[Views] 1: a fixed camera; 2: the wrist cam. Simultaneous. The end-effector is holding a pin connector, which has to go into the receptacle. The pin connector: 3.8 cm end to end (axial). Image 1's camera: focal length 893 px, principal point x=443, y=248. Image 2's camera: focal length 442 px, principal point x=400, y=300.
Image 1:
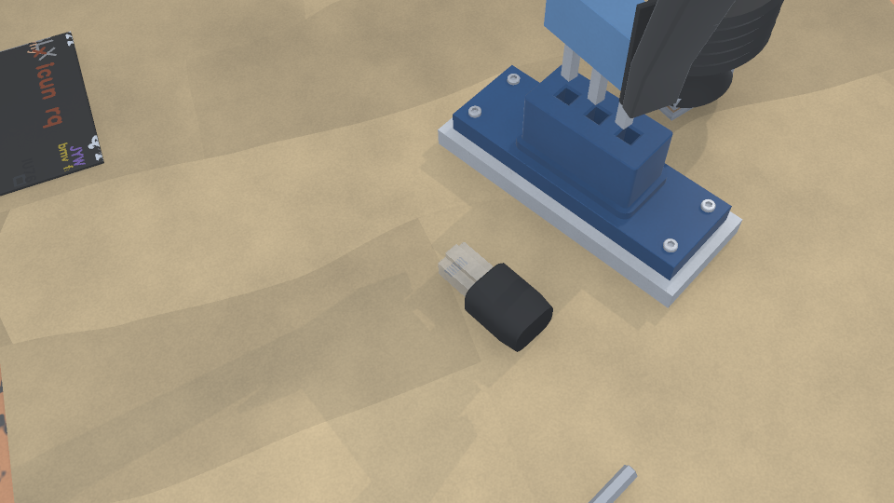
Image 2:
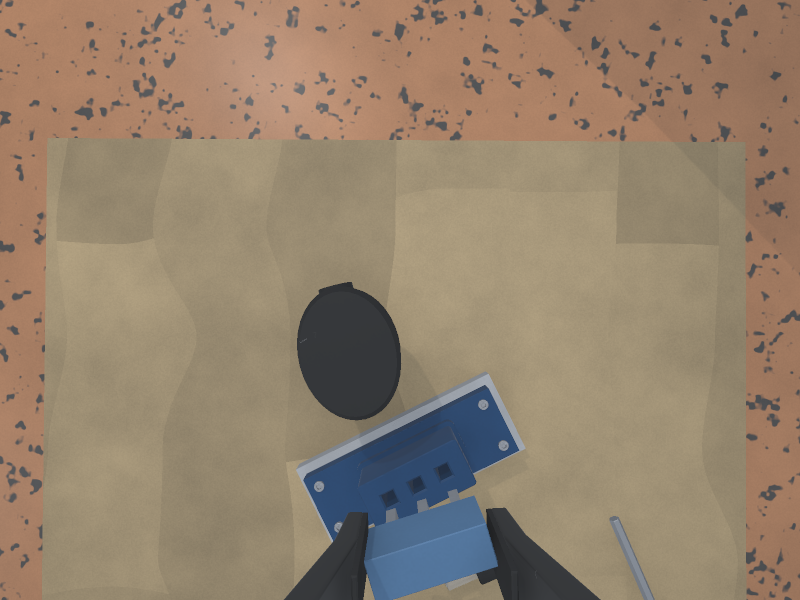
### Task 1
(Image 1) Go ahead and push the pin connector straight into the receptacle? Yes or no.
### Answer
No. Roll the pin connector 9° anticlockwise, as seen from its tail end. Shift the pin connector 1.3 mm to the right and 3.0 mm further from the camera. Then guide it straight in.

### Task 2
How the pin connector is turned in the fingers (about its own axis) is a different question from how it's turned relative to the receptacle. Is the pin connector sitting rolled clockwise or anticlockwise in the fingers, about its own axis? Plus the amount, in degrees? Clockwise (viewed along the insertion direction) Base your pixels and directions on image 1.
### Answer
15° anticlockwise

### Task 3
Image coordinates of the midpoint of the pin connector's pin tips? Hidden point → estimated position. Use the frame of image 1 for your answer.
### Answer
x=595, y=98

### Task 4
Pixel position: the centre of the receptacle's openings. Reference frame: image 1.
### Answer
x=597, y=114

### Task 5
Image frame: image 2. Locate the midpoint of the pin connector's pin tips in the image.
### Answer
x=422, y=504

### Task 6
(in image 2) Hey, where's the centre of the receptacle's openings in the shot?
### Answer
x=416, y=486

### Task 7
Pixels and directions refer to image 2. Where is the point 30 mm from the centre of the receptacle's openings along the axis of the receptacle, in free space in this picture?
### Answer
x=420, y=523

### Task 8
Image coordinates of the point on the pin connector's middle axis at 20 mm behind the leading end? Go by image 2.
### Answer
x=426, y=531

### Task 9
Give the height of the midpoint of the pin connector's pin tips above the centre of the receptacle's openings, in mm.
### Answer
10.0

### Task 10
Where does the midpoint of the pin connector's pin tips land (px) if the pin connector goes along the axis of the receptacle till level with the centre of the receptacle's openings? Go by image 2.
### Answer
x=421, y=493

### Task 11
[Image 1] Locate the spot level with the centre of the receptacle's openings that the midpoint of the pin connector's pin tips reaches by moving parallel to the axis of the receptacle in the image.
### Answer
x=592, y=120
